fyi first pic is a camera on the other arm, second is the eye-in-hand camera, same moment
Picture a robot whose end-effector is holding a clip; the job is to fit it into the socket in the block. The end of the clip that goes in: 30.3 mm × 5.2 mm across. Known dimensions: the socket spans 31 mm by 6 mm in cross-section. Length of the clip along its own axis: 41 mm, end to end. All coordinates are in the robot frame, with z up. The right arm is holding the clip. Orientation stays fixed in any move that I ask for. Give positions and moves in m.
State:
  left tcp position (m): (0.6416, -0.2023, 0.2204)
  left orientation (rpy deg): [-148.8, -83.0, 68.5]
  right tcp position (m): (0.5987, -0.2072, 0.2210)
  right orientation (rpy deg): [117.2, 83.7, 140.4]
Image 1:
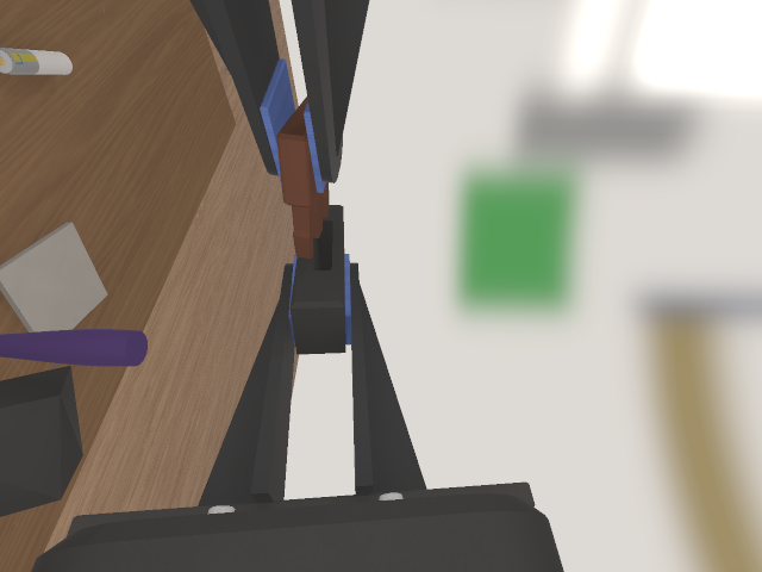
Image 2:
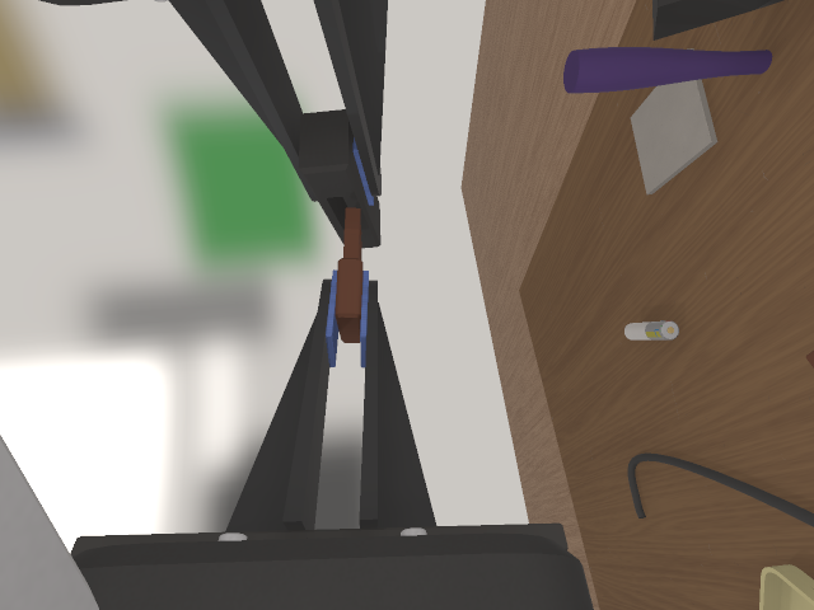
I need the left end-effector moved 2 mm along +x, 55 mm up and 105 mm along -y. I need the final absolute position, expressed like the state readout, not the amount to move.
(0.6436, -0.3073, 0.2754)
